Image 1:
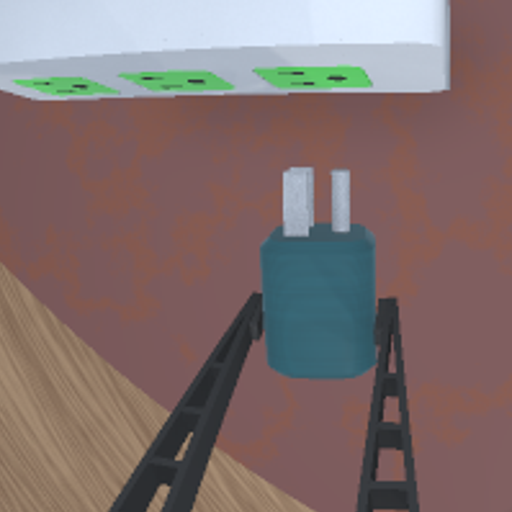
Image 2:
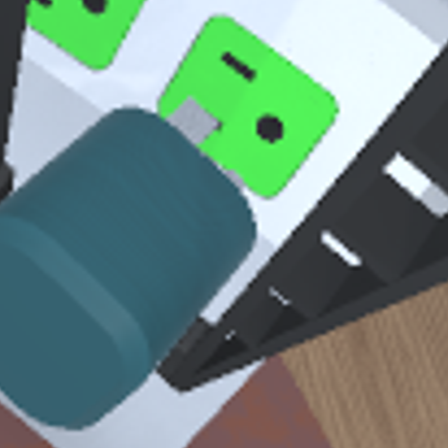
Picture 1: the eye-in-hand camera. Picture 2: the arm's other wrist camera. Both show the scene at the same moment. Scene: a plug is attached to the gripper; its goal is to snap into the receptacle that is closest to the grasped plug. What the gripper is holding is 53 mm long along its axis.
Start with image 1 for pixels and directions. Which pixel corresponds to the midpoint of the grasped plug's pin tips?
(317, 169)
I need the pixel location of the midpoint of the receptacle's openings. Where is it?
(315, 78)
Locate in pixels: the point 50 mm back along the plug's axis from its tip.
(323, 350)
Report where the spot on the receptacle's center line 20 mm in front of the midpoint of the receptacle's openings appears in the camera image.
(312, 153)
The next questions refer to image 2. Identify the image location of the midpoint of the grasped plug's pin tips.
(207, 155)
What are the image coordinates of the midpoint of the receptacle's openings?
(244, 108)
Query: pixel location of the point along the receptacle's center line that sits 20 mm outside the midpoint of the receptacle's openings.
(204, 145)
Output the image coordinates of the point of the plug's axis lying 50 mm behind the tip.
(37, 328)
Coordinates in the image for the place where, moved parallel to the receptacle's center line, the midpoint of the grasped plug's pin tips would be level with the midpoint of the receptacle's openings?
(254, 110)
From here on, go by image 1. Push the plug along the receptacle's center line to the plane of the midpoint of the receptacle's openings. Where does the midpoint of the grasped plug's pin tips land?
(320, 77)
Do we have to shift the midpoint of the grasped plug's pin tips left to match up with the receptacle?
Yes
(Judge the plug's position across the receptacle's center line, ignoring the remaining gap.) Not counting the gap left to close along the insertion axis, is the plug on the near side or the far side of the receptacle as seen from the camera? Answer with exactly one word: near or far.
near
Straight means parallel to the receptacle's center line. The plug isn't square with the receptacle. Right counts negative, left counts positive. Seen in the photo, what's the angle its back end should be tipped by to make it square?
2°
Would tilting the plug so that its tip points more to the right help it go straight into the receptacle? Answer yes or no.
yes
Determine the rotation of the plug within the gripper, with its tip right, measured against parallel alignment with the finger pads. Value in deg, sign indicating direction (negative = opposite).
+1
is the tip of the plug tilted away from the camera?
no
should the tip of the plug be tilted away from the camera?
yes
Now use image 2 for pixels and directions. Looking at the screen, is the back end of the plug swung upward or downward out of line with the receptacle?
downward
